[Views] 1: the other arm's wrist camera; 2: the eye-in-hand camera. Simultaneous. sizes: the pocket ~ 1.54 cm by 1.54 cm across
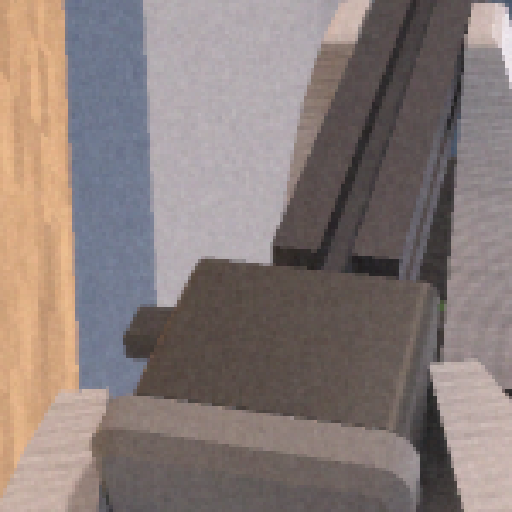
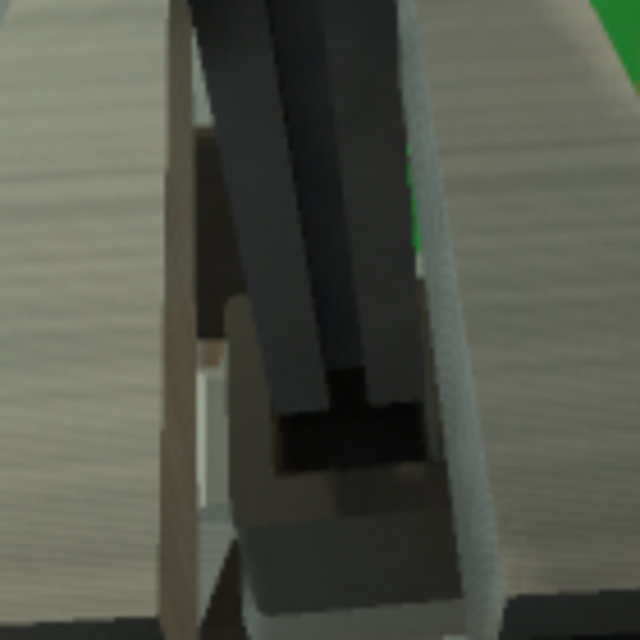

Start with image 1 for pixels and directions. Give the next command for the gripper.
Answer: It's lined up and straight, so guide it straight in.

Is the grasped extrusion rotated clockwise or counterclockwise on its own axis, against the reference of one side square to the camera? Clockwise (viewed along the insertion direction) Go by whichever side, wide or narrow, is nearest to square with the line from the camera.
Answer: Clockwise
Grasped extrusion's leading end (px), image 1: (335, 304)
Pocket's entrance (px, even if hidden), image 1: (316, 363)
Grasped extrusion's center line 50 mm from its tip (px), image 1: (405, 94)
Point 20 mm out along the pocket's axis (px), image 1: (351, 256)
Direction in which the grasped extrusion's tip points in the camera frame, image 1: [-0.26, 0.70, -0.67]
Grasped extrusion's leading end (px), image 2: (342, 337)
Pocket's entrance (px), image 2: (349, 392)
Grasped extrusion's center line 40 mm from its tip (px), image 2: (306, 77)
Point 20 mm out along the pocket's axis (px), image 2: (335, 285)
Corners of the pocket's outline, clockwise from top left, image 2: (273, 334), (412, 320), (431, 455), (281, 470)
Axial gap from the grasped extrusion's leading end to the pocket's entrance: 0.011 m
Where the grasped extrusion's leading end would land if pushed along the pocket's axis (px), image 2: (350, 392)
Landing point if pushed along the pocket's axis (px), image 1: (315, 363)
